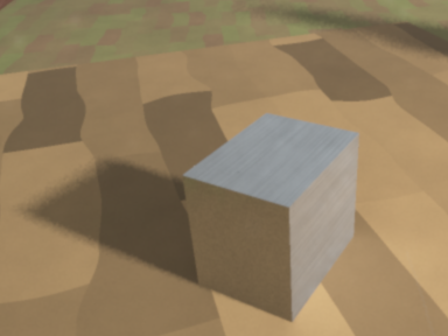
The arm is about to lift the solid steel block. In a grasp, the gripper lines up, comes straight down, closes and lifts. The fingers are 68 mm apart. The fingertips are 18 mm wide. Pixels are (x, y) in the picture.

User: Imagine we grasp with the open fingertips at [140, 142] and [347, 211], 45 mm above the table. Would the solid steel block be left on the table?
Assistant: Yes
